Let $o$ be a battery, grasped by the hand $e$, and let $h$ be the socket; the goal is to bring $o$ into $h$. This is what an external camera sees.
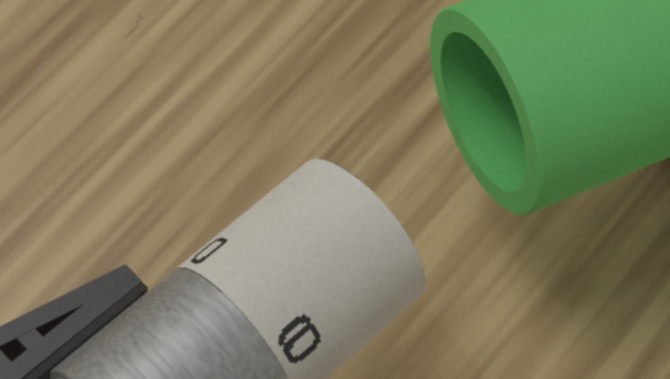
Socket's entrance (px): (482, 112)
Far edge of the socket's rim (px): (455, 124)
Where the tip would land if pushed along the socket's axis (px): (513, 168)
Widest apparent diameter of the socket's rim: 171 px
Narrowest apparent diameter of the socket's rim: 61 px
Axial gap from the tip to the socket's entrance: 25.3 mm
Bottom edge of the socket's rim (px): (514, 191)
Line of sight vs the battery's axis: 69°
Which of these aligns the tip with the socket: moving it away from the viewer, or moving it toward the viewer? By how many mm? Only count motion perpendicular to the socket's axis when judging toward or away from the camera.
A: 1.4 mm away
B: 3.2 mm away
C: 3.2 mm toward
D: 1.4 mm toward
B
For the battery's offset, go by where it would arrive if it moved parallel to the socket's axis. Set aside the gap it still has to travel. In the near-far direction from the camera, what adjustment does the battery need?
Move it farther from the camera.
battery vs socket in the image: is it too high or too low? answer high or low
low
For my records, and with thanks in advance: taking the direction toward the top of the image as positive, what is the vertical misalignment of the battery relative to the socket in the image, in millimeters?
-9.7 mm
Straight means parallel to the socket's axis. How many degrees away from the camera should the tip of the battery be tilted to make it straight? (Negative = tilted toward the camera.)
-7°
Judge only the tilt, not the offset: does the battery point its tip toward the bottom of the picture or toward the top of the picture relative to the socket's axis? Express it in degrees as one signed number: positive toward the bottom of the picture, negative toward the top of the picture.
-17
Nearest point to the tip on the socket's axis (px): (334, 169)
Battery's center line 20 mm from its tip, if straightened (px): (241, 276)
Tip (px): (364, 227)
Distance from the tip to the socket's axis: 10.2 mm
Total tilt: 18°
